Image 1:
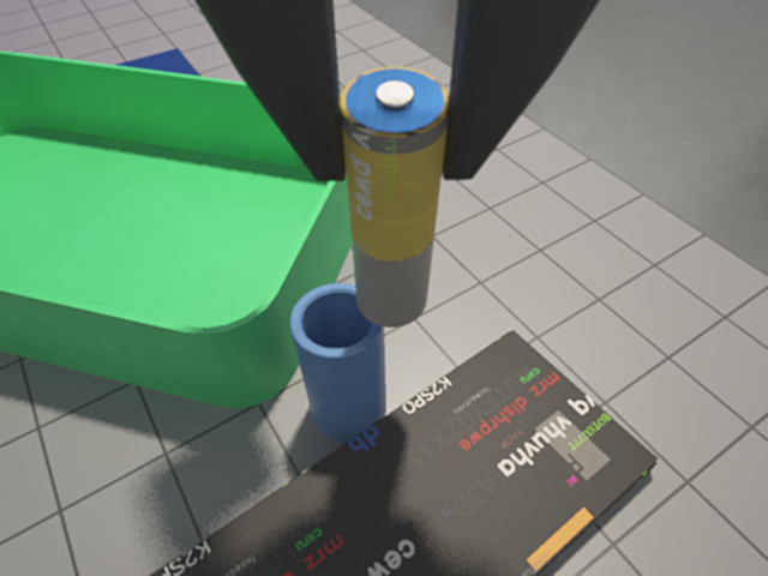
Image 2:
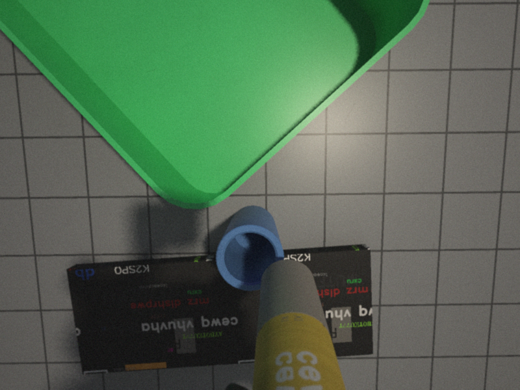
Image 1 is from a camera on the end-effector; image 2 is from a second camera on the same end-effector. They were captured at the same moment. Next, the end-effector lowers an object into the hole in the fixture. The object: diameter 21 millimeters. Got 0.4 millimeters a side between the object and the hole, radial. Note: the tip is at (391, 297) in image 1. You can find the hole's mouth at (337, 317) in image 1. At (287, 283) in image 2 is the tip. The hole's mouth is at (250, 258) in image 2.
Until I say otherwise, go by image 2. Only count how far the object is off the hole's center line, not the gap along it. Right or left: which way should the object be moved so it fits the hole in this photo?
left
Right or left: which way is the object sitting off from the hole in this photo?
right
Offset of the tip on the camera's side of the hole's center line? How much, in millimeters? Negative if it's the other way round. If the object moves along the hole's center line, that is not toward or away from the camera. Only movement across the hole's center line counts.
-9.0
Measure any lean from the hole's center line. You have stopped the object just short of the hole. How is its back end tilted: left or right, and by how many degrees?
Left, 3.6°
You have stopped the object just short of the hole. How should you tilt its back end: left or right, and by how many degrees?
Right, 3.6°
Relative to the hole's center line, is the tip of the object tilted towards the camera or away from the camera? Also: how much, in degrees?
Towards, 6.0 degrees
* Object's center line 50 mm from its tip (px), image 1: (393, 174)
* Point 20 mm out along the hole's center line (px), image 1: (331, 273)
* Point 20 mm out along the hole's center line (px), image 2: (248, 278)
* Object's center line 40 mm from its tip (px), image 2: (296, 370)
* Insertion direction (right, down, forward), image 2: [-0.01, -0.11, 0.99]
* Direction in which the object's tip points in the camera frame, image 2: [0.05, -0.21, 0.98]
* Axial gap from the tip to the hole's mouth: 7.2 mm
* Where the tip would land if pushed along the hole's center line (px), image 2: (285, 275)
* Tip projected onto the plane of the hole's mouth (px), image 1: (392, 312)
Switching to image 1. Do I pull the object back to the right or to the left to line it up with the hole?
left
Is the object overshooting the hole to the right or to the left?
right
